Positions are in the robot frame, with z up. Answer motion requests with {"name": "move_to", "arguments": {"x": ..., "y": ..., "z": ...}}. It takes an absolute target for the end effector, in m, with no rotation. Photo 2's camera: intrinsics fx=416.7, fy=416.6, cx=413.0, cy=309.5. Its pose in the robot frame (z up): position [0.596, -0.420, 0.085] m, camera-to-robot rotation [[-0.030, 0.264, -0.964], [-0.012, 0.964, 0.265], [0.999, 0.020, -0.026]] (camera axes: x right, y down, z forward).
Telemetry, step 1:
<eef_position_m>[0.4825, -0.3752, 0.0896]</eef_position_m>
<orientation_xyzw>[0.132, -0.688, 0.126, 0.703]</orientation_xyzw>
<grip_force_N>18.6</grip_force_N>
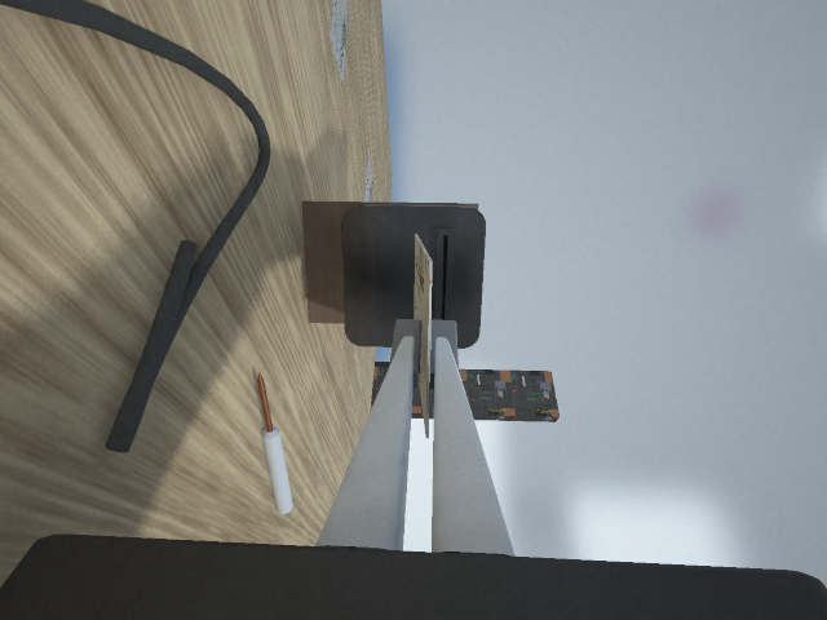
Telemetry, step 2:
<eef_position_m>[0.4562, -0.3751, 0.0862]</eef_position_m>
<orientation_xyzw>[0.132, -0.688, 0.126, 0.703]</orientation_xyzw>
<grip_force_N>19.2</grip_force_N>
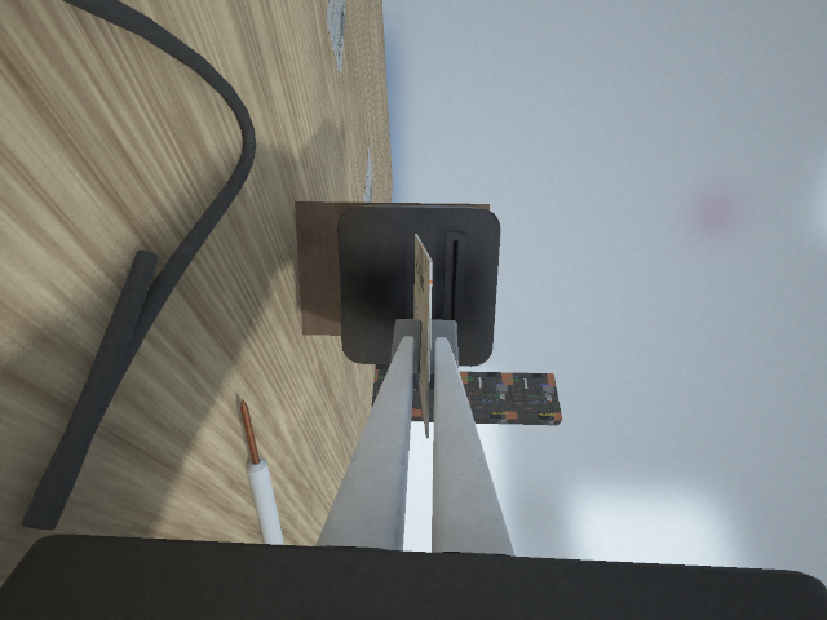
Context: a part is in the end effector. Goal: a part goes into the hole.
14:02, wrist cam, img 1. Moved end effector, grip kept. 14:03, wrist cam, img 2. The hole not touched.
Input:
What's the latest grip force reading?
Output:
19.2 N

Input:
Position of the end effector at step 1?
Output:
[0.4825, -0.3752, 0.0896]
